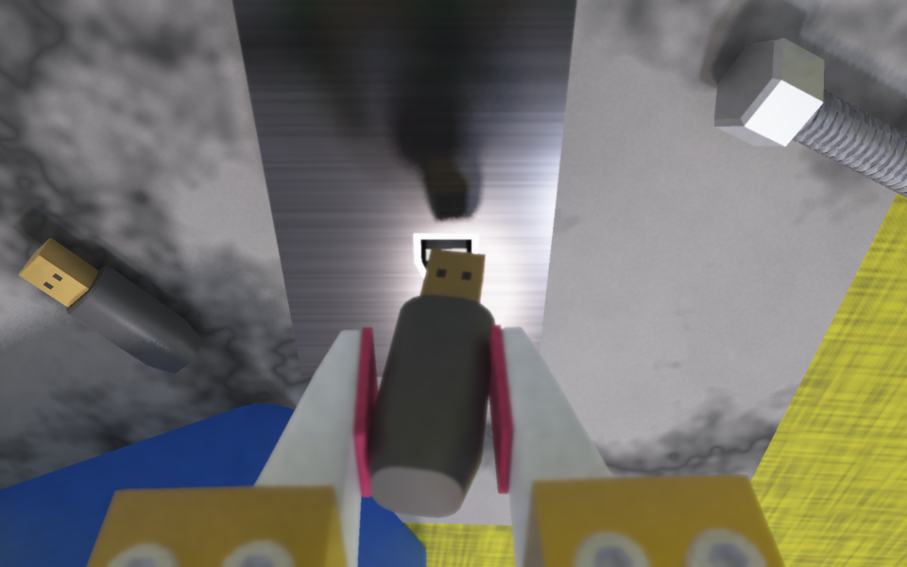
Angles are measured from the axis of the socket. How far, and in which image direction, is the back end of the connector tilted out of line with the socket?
7° to the left

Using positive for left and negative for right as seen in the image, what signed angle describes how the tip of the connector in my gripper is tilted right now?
-7°

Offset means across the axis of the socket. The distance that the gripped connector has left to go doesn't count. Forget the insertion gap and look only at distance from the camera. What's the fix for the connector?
Move it away from the camera.

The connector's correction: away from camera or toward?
Away from the camera.

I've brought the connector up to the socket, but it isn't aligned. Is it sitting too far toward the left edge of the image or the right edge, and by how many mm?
The right edge, 2 mm

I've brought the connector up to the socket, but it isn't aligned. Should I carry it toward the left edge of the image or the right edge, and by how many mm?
The left edge, 2 mm

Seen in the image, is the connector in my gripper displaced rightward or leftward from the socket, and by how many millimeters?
Rightward, 2 mm
